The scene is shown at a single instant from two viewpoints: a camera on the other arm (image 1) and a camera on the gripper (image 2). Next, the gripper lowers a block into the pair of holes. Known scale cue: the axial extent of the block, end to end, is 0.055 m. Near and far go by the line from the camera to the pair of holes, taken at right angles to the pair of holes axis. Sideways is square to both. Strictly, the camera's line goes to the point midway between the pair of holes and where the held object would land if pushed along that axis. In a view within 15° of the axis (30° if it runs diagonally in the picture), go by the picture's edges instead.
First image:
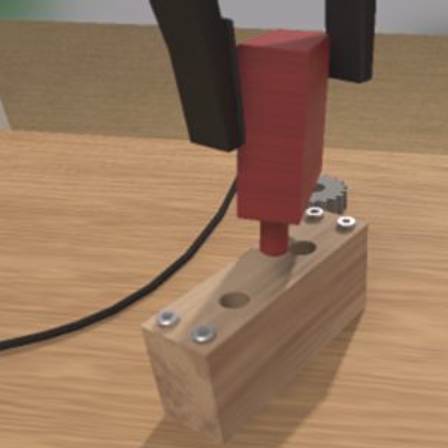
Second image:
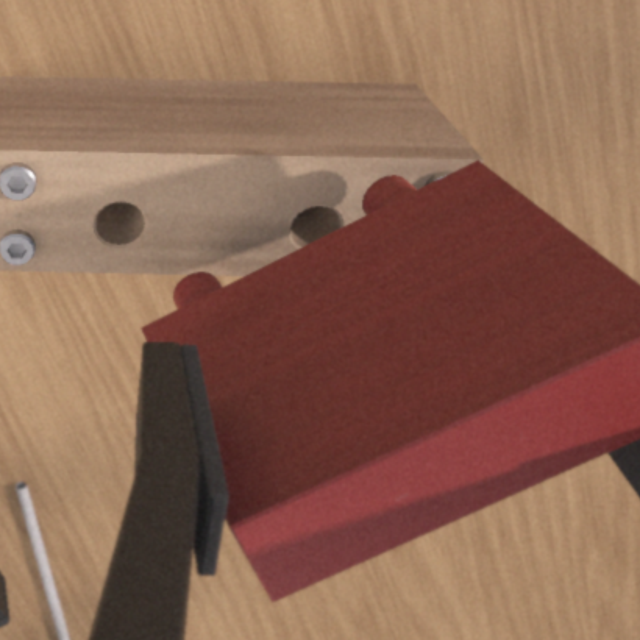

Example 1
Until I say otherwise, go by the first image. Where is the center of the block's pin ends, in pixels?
[283, 231]
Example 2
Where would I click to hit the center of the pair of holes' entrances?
[270, 271]
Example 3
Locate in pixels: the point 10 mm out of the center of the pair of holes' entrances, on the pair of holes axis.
[267, 243]
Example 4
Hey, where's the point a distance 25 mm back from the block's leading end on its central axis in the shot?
[286, 150]
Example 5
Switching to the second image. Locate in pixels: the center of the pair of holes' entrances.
[218, 227]
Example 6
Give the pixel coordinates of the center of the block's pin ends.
[288, 244]
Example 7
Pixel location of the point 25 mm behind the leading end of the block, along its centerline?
[354, 329]
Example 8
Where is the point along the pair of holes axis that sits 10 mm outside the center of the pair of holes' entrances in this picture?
[226, 256]
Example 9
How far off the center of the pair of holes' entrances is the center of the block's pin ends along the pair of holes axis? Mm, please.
9 mm
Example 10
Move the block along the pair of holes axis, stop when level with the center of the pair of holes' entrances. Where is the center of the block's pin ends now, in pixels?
[278, 219]
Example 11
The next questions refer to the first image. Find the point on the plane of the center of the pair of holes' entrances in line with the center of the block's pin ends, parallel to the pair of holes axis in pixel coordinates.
[285, 255]
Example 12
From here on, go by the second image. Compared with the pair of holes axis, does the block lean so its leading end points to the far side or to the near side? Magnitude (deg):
4.2° to the near side
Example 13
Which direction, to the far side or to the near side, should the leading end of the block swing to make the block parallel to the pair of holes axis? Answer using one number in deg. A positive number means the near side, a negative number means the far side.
-4.2
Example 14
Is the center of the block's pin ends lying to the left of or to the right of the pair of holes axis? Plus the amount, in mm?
10 mm right
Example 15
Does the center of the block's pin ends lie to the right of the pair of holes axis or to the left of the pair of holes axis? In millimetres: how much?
10 mm right
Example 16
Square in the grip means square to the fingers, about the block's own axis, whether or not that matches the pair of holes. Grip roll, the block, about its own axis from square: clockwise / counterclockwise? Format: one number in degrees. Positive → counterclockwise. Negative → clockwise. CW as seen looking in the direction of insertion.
+27.4
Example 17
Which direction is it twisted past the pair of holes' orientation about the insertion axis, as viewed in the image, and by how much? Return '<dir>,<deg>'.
counterclockwise,27.4
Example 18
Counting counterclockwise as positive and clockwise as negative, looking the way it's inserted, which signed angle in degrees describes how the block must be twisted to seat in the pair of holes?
-27.4°
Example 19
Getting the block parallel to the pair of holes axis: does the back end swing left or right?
left
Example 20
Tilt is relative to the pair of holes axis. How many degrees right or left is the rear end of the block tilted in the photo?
9.4° right.
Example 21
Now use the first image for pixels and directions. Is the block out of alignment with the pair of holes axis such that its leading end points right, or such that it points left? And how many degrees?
6.5° left
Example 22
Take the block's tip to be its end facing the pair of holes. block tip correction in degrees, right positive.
6.5
